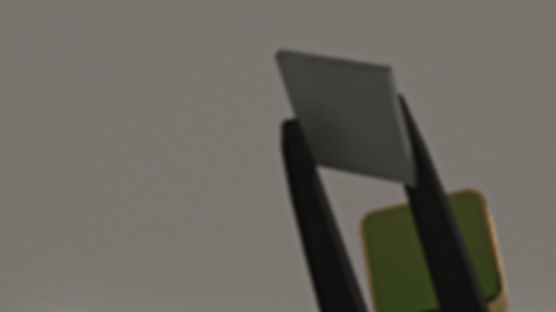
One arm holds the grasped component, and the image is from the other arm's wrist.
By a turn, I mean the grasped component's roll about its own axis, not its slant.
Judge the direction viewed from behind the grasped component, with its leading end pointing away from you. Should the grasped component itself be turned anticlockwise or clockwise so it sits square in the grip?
Clockwise
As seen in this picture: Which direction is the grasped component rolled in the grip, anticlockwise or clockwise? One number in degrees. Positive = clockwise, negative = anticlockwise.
+28.9
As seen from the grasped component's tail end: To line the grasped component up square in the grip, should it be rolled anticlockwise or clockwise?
Clockwise
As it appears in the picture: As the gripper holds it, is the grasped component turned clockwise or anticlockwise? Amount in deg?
Clockwise, 28.9°
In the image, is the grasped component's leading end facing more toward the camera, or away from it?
Toward
